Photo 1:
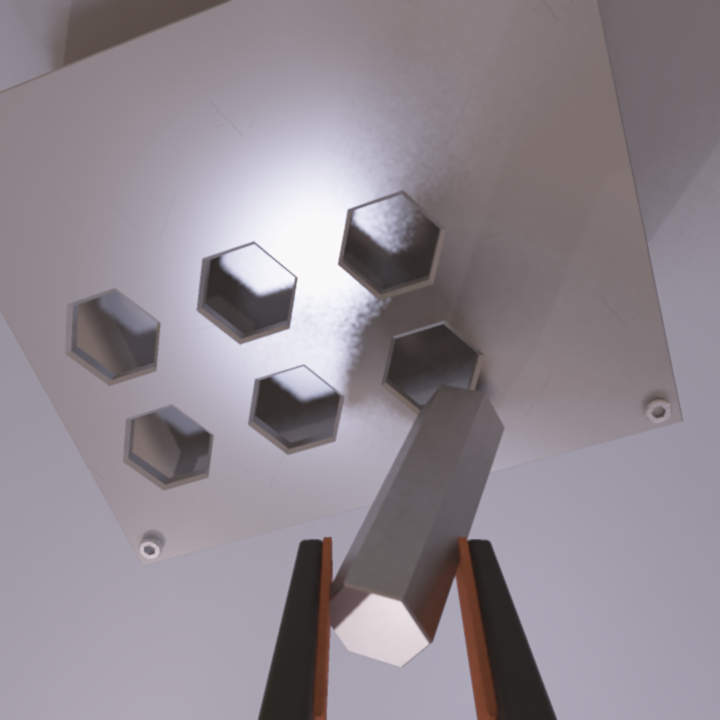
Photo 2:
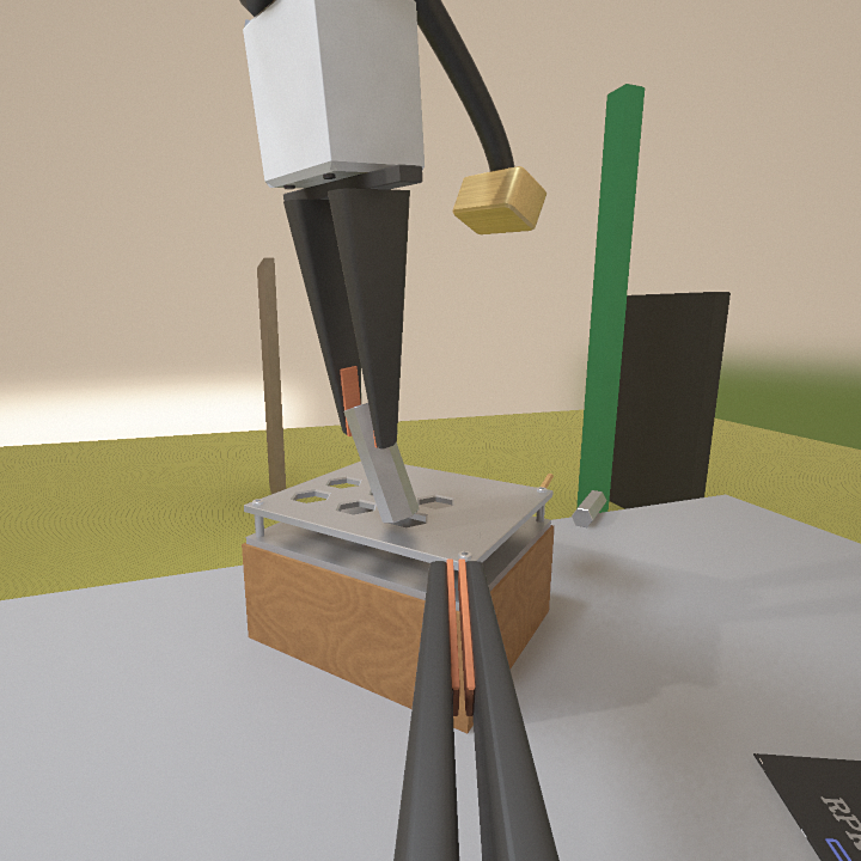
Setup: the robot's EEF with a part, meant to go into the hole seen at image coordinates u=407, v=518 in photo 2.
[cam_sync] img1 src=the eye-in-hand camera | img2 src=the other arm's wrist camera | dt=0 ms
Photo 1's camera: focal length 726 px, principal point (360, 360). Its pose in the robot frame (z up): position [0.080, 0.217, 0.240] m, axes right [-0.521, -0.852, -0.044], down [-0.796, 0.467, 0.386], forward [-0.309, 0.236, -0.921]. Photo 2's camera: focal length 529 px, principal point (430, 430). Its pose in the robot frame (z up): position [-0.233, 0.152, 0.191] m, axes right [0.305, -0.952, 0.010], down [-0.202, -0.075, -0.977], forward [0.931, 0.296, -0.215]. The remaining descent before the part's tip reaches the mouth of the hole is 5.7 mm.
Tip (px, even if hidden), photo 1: (461, 418)
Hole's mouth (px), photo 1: (432, 370)
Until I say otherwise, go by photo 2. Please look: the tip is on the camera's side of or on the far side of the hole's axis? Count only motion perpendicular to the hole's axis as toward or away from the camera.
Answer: Camera's side
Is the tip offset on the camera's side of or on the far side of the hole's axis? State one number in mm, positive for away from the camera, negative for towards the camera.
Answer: -11.2
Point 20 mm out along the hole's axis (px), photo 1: (436, 408)
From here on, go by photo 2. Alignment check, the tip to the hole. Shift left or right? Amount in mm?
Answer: 3.1 mm right
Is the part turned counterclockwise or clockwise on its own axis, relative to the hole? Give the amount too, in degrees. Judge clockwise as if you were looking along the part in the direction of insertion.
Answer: 19° clockwise
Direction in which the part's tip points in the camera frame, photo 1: [0.35, -0.51, 0.79]
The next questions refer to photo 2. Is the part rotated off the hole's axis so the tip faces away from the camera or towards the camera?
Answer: Towards
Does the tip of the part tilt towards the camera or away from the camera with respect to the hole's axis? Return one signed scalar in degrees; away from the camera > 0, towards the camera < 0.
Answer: -9
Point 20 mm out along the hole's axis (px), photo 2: (407, 482)
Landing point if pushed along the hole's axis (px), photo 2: (401, 526)
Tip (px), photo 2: (401, 516)
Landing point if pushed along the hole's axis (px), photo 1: (459, 407)
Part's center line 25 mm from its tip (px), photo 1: (432, 488)
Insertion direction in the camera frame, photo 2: [-0.01, 0.98, 0.21]
